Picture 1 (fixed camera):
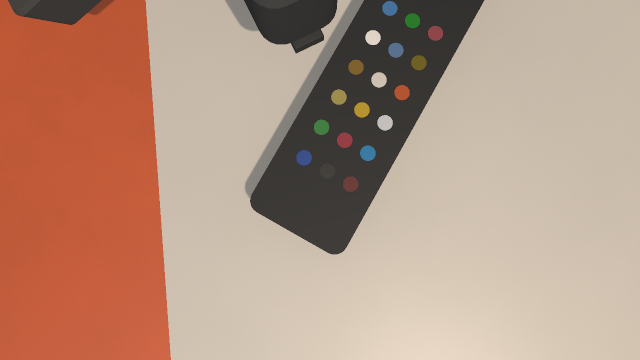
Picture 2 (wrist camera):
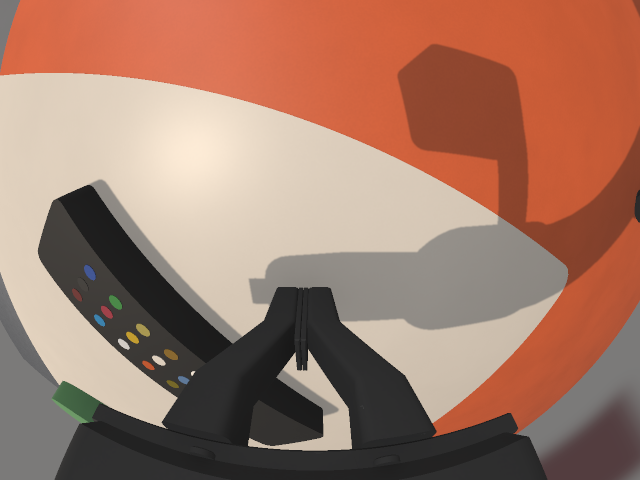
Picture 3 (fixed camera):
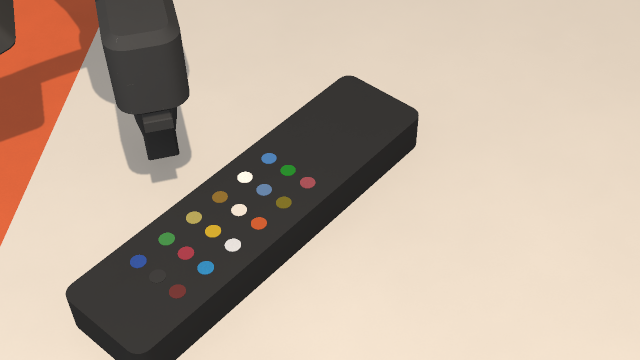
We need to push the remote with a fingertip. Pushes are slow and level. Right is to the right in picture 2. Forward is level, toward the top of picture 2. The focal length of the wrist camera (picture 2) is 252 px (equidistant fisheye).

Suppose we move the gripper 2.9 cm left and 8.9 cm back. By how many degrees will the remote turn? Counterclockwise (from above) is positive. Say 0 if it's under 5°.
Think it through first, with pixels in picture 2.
The push goes from [304, 303] to [263, 407].
In picture 2, it goes mostly down.
The center of mass is at [184, 360]. Projected to the push's height, it's at [188, 352].
The push's line passes right of the center of mass.
Pushing down, right of the center of mass, turns it clockwise.
Answer: -22
